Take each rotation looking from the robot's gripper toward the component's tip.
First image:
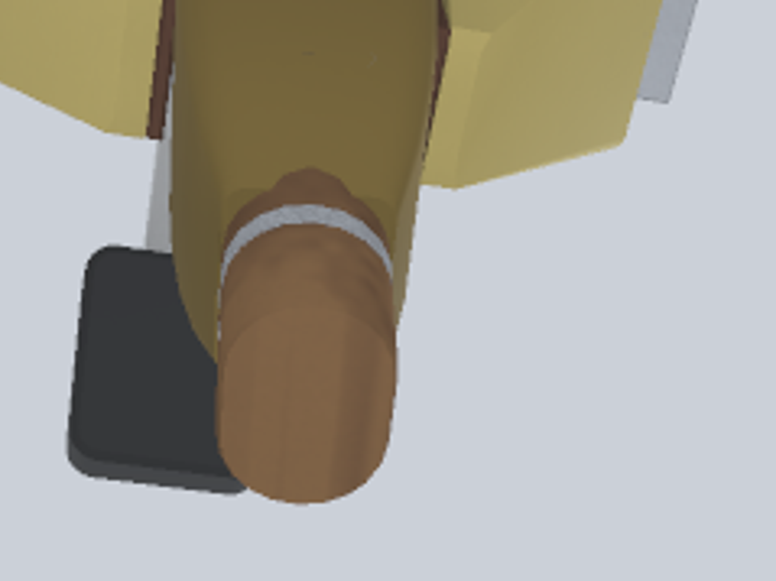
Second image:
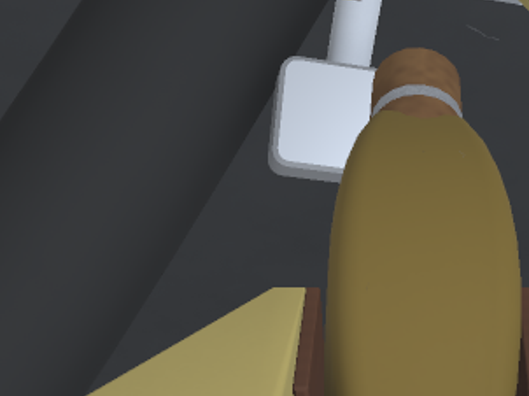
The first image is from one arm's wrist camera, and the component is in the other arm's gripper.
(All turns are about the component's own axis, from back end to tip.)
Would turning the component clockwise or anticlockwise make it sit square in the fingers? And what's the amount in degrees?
Anticlockwise, 5.5°
